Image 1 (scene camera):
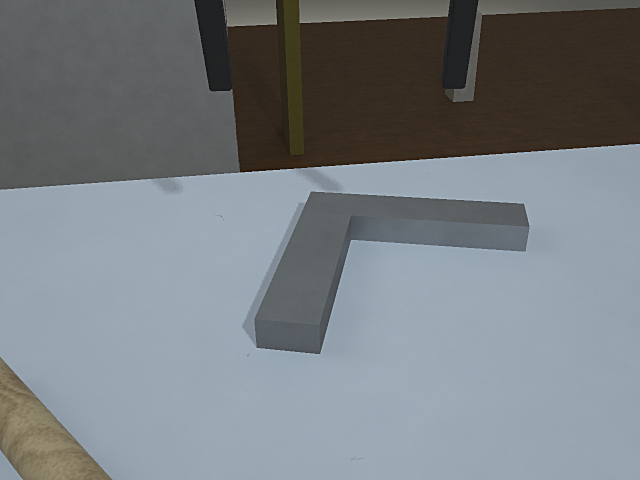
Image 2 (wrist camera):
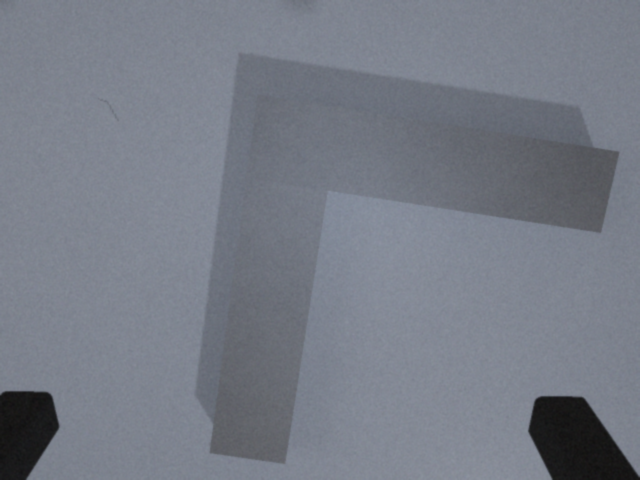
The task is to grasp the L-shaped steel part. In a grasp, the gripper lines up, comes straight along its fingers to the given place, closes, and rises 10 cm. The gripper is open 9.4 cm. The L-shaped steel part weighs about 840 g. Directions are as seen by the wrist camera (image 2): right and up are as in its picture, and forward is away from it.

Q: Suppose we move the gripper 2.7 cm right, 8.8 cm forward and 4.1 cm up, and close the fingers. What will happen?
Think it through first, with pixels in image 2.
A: Open fingertips: (250, 221) and (505, 224)
Their height above the table: 1.0 cm
Way in: a finger hits the L-shaped steel part at (237, 240).
Answer: A finger hits the L-shaped steel part on the way in.

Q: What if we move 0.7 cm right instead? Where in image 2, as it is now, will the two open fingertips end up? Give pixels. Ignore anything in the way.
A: (90, 410) and (562, 414)

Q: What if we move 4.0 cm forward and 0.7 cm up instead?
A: (130, 337) and (471, 340)

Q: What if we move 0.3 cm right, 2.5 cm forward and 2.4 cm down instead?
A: (120, 473) and (501, 476)

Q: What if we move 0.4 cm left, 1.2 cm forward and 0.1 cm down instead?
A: (66, 397) and (491, 400)

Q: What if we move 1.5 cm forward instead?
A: (90, 389) and (504, 393)
